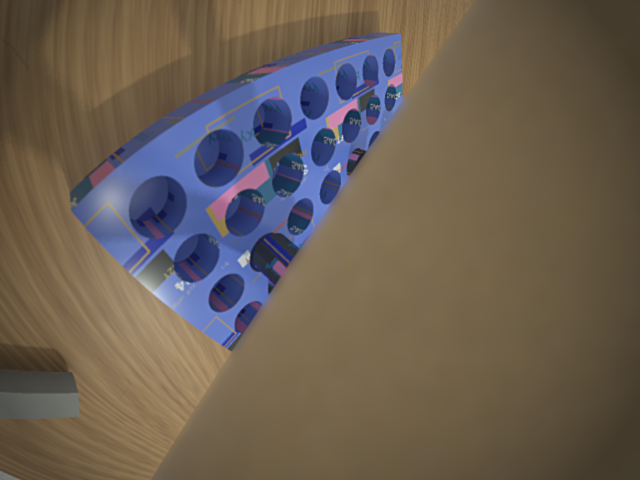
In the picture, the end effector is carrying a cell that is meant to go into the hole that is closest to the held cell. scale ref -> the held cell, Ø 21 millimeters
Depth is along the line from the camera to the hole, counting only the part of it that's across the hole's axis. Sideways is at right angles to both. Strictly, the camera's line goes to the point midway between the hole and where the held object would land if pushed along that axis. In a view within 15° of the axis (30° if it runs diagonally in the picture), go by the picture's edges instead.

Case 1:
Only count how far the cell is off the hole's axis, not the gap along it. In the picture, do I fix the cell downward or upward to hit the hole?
Fix it downward in the picture.
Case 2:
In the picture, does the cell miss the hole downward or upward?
It misses upward in the picture.
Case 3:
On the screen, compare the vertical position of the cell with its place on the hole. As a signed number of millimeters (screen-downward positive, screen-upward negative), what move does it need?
+2.0 mm
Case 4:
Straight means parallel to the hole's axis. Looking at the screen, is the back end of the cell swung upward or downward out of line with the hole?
downward
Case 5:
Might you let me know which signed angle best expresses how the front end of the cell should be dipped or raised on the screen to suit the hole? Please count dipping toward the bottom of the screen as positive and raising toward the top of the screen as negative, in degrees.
+11°
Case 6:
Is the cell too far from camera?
No
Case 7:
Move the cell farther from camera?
Yes
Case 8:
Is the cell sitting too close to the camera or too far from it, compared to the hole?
Too close
